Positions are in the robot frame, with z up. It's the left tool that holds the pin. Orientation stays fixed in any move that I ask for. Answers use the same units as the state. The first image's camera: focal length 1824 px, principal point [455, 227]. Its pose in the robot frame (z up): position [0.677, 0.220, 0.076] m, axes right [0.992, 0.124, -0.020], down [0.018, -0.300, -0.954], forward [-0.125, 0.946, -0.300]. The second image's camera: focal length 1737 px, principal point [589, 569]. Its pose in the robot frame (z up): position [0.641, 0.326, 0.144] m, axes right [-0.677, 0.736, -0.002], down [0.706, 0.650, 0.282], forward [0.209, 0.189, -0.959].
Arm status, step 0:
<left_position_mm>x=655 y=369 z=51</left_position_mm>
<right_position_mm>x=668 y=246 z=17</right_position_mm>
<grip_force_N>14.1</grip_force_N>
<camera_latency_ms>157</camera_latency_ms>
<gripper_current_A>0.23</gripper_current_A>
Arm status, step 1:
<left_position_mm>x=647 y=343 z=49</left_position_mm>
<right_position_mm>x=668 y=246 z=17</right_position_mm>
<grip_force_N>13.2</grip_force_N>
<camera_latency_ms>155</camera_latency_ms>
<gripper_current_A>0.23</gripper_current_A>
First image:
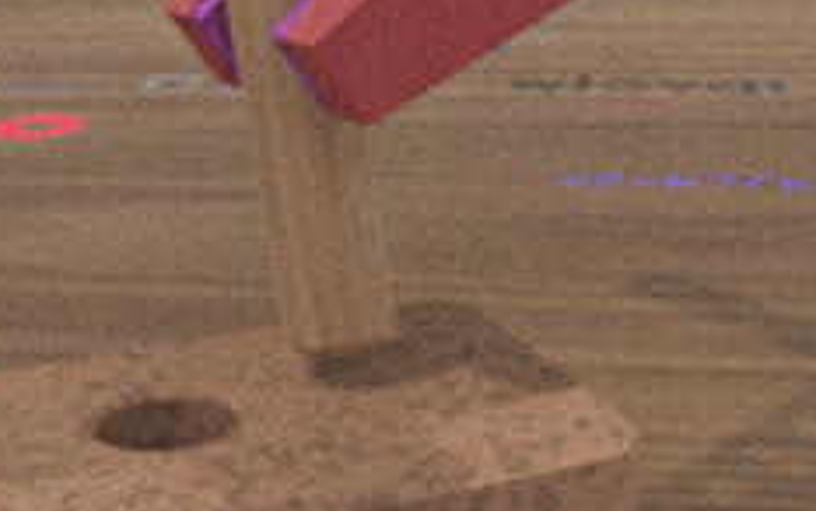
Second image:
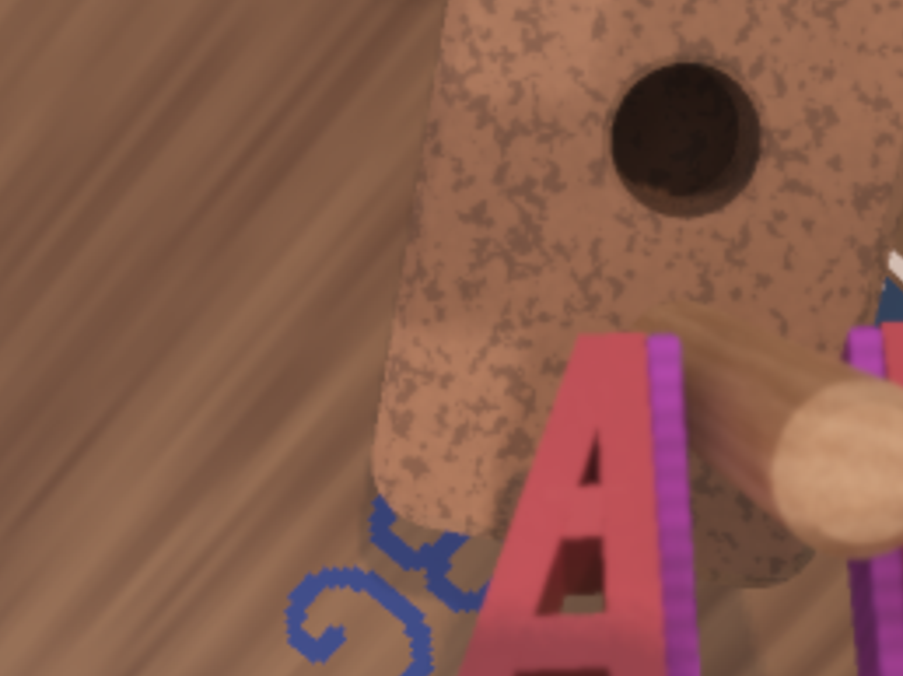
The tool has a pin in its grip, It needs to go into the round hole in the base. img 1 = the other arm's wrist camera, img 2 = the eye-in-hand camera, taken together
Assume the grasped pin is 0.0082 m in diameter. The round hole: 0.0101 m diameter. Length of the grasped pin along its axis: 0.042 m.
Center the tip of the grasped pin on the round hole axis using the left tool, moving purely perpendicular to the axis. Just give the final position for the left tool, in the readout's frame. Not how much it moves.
x=636 y=334 z=49
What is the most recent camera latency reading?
155 ms
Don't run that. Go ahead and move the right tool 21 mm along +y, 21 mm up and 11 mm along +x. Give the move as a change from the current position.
x=11 y=21 z=21
